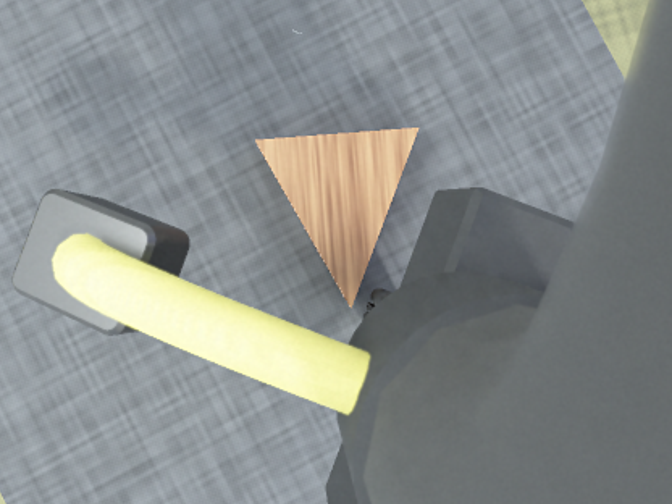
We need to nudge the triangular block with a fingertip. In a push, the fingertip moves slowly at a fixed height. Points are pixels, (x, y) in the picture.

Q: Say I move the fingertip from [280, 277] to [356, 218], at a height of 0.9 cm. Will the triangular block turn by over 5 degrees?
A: Yes
